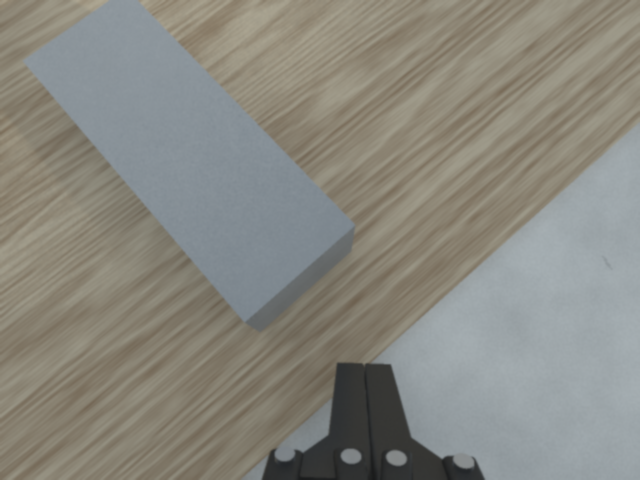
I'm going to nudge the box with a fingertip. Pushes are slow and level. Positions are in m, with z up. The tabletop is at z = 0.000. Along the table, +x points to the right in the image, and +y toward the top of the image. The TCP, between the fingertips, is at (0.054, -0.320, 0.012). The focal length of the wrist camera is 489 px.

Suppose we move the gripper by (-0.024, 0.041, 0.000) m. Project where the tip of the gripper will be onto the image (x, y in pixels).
(289, 266)

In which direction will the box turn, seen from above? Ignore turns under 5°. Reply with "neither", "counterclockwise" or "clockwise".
neither
